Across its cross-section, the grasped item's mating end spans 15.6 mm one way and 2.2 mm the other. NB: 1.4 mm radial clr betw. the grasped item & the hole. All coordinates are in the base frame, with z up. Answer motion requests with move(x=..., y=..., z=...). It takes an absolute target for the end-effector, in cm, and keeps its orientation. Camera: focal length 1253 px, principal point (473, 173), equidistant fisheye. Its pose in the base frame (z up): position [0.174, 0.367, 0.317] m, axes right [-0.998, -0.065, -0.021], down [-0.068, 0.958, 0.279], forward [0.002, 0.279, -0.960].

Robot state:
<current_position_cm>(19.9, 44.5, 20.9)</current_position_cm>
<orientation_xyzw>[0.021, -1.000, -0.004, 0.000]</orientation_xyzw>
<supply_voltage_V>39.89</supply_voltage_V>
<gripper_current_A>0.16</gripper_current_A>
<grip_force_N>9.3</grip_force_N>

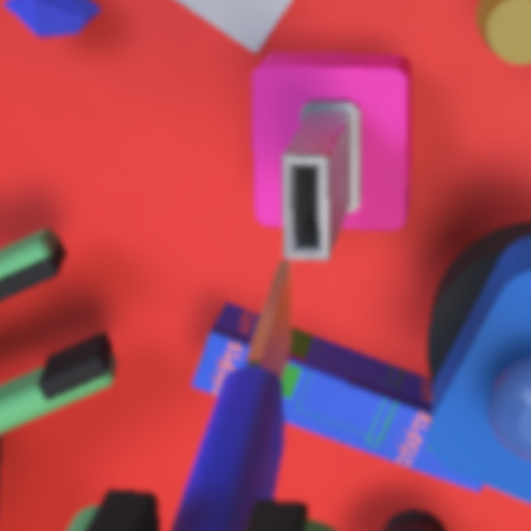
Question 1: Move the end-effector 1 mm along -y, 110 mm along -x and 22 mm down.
move(x=8.9, y=44.4, z=18.7)
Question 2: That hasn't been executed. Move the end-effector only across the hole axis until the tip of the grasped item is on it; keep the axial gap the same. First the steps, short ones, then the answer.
Now at (19.9, 44.5, 20.9)
Move by (0.1, -0.9, 0.0)
x: 19.9 + 0.1 = 20.0
y: 44.5 - 0.9 = 43.6
z: 20.9 + 0.0 = 20.9
Answer: move(x=20.0, y=43.6, z=20.9)
